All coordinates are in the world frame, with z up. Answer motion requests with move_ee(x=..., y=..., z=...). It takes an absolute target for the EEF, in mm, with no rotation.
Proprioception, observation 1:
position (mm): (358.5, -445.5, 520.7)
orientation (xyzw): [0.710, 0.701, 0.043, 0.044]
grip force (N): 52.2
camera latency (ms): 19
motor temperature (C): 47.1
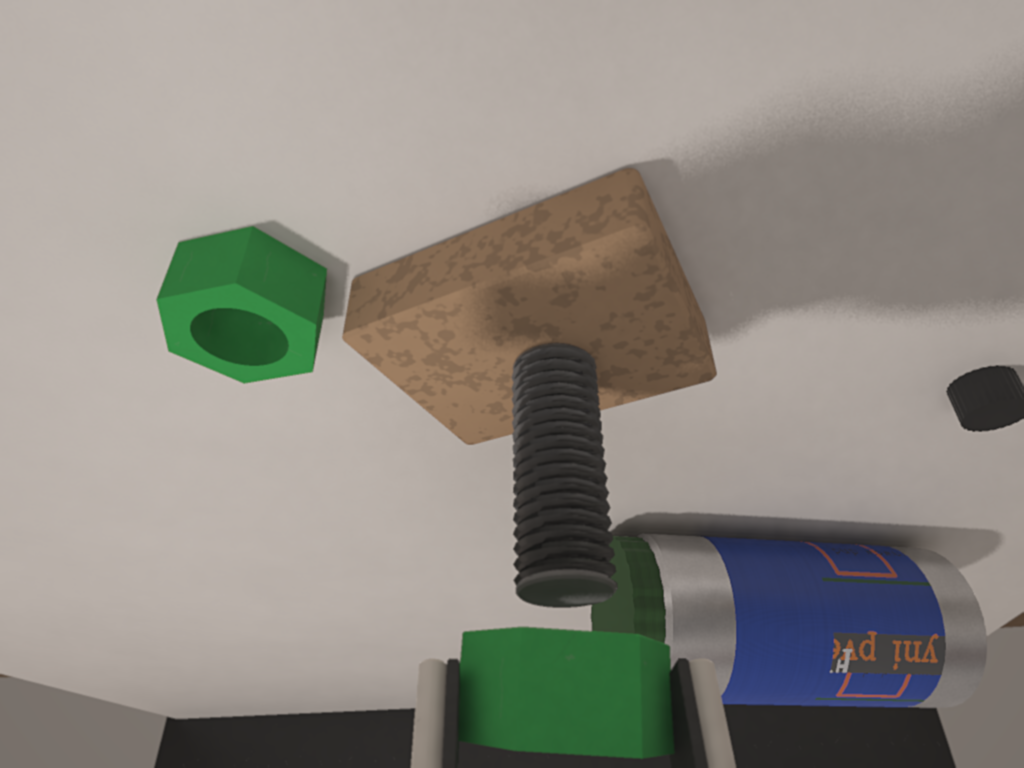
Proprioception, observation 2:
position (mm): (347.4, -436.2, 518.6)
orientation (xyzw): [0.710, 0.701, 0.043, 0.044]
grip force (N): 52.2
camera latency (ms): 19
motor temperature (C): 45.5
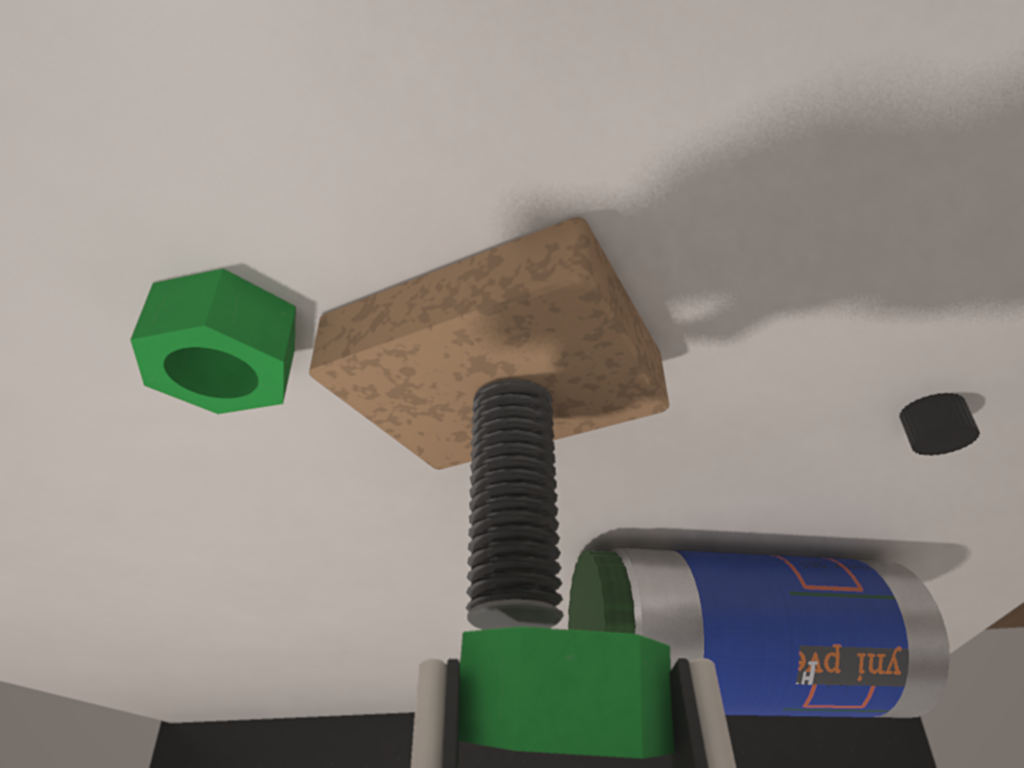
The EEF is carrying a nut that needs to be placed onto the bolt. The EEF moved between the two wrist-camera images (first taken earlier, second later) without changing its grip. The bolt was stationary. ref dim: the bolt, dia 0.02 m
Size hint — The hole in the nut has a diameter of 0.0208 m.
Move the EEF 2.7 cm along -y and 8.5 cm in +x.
move_ee(x=432.4, y=-463.2, z=518.6)
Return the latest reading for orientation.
[0.710, 0.701, 0.043, 0.044]
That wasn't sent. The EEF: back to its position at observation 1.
move_ee(x=358.5, y=-445.5, z=520.7)
